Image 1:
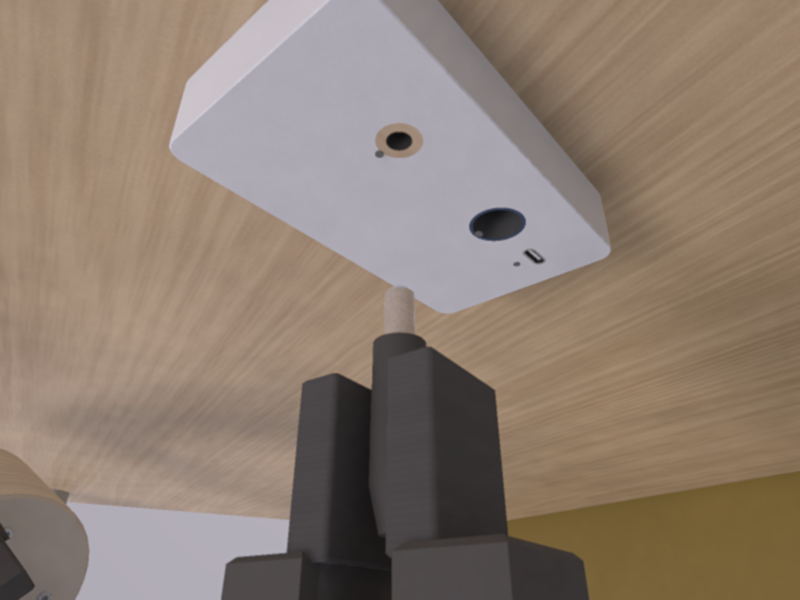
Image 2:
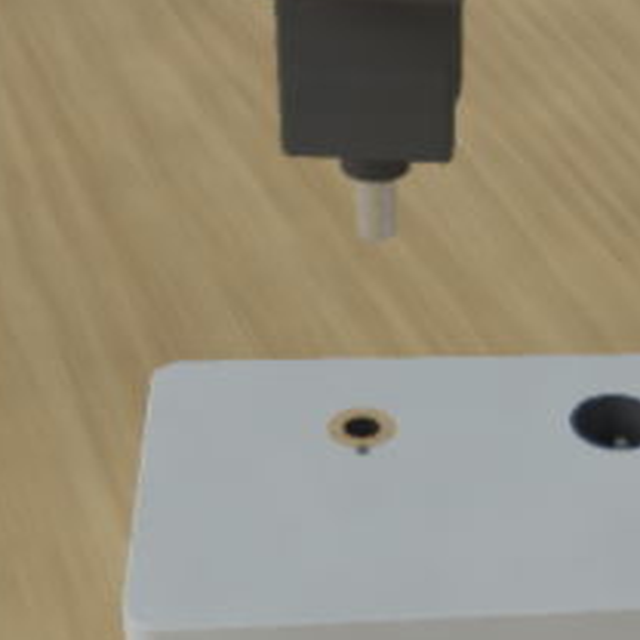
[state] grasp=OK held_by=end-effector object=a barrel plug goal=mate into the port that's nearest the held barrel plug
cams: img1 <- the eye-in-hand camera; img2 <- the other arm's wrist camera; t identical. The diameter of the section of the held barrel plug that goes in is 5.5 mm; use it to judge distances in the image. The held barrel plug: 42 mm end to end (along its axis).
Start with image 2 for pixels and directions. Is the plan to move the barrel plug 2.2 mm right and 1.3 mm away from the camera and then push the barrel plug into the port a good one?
Not yet. That move goes the wrong way. Move the barrel plug 2.2 mm left and 1.3 mm away from the camera. Then push it straight in.
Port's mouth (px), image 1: [399, 141]
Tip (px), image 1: [399, 290]
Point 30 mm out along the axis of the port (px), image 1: [397, 260]
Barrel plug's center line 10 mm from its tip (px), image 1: [399, 339]
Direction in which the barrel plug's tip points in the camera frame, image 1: [0.00, -0.87, 0.50]
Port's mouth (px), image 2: [361, 427]
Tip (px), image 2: [376, 235]
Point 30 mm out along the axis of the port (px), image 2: [361, 261]
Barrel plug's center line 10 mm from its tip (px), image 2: [375, 172]
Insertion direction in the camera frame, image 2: [-0.11, 0.82, 0.56]
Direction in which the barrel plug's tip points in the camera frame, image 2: [-0.10, 0.83, 0.55]
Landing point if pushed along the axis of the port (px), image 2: [376, 432]
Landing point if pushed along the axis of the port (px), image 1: [401, 149]
